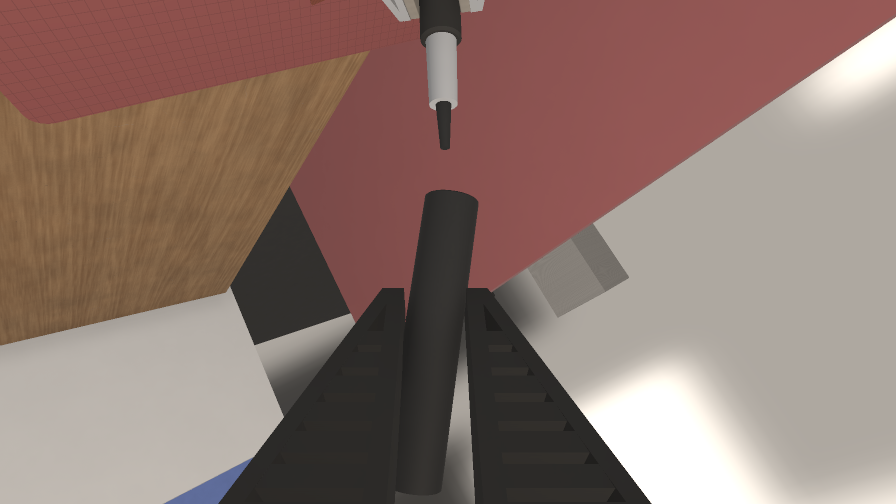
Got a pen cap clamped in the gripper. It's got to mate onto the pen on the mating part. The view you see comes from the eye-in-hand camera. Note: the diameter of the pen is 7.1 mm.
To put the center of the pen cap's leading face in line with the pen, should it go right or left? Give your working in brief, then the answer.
Leading end at (451, 199), pen at (445, 148)
Gap along the axis ≈ 11.5 mm
Pushed straight on, it lands at (450, 149)
Its miss has a component of 4.9 px right
Scale that way ≈ 4.5 px/mm
Offset = 4.9 / 4.5 = 1.1 mm
So: left

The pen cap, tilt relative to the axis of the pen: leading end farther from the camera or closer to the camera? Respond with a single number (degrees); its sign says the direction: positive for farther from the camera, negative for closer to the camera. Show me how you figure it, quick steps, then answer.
If it were straight, the pen cap would be seen about 75° from end-on
It's seen about 71° from end-on
Its rear end leans 75 - 71 = 4° closer to the camera, so its leading end points farther from the camera
So: 4

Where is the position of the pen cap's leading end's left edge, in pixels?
(425, 195)

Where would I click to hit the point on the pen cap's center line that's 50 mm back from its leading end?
(417, 440)

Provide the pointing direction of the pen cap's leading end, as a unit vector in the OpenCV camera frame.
[0.14, -0.97, 0.21]

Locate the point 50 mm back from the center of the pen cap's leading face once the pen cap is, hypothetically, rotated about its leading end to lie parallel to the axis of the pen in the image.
(461, 439)
